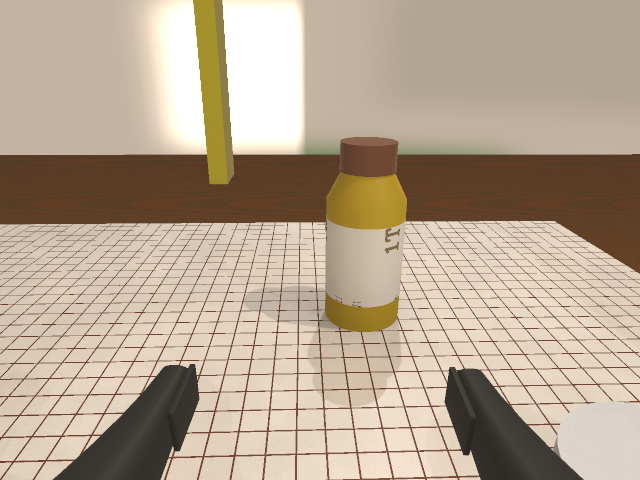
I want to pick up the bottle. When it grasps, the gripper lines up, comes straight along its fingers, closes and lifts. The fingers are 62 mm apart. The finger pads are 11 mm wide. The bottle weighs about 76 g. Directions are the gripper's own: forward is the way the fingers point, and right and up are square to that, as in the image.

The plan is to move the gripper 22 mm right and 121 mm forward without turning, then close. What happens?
It's held firmly, and lifts cleanly.

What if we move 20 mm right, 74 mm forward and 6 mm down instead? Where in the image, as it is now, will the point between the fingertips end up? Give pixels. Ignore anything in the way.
(371, 272)

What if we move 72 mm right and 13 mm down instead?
(600, 426)

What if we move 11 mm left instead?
(277, 382)

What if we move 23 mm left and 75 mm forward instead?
(266, 258)
